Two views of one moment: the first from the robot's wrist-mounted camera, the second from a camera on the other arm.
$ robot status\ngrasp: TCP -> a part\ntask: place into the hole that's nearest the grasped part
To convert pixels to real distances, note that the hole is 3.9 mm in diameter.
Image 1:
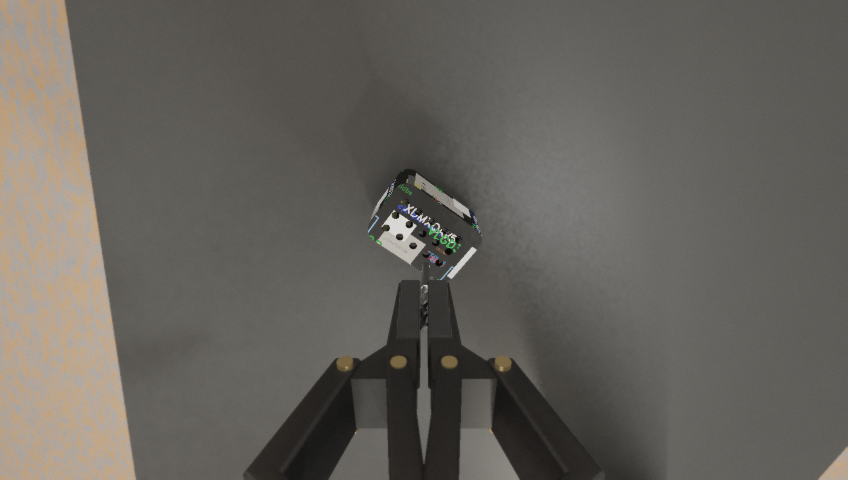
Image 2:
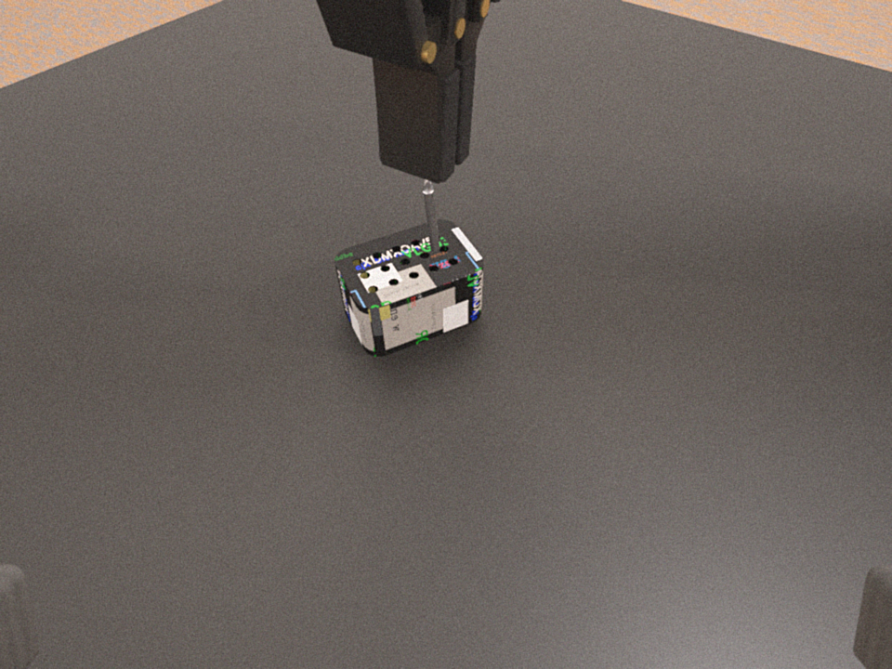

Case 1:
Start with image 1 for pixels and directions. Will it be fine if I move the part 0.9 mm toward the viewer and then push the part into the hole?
No. Tilt the part's tail end 4 degrees away from the viewer, pivoting on its leading end. Then make that move, and slide it straight in.
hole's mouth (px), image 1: x=426, y=254
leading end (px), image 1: x=426, y=265
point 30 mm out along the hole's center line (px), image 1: x=425, y=284
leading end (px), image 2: x=435, y=249
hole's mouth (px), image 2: x=433, y=268
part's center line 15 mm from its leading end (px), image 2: x=431, y=215
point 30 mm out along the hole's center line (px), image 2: x=431, y=202
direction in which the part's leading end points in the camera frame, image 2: [0.08, 0.67, 0.74]
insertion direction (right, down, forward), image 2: [0.01, 0.65, 0.76]
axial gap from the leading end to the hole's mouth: 9.8 mm
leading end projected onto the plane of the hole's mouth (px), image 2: x=435, y=269
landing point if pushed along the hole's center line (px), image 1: x=426, y=256
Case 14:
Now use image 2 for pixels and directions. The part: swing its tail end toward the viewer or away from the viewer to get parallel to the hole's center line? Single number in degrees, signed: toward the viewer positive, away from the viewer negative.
1
